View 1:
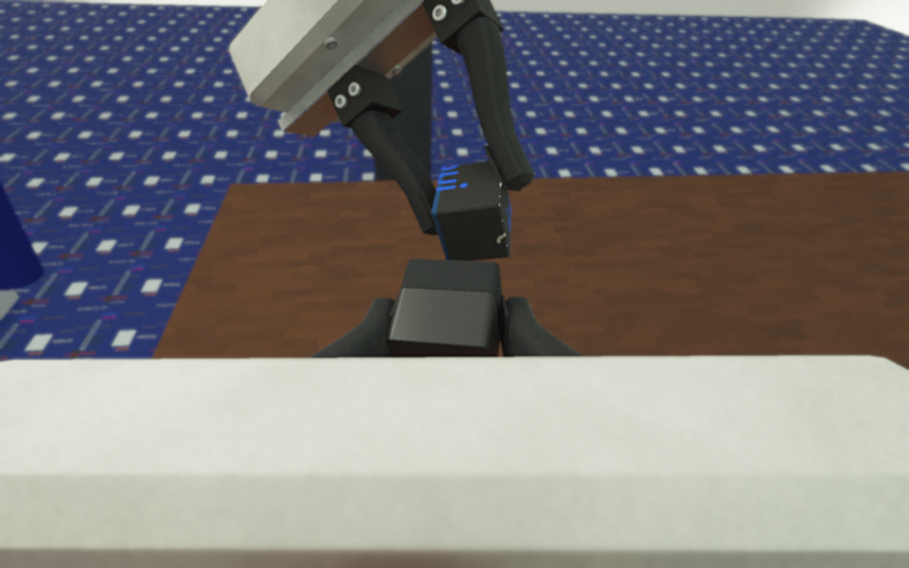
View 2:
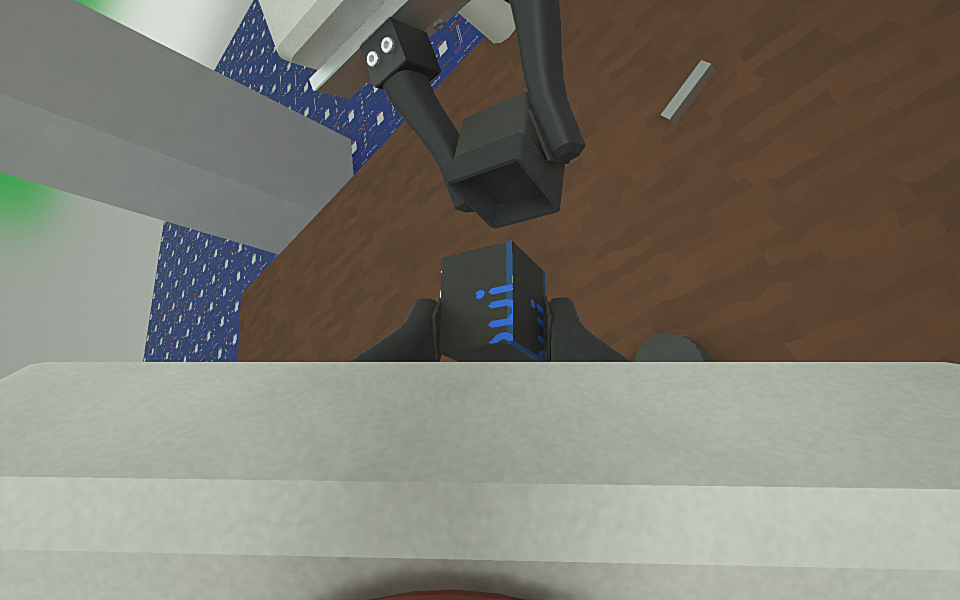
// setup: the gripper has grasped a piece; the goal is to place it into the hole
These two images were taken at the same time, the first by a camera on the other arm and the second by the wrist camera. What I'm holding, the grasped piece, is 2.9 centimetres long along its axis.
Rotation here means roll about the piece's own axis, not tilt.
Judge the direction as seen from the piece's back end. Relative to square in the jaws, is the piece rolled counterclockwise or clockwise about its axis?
counterclockwise
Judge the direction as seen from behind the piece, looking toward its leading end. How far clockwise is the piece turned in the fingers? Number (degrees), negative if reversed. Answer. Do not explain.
-26
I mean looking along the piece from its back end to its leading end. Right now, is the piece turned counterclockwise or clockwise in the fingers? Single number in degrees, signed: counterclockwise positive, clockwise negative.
+26
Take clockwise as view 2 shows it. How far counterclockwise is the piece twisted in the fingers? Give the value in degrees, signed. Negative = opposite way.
+26
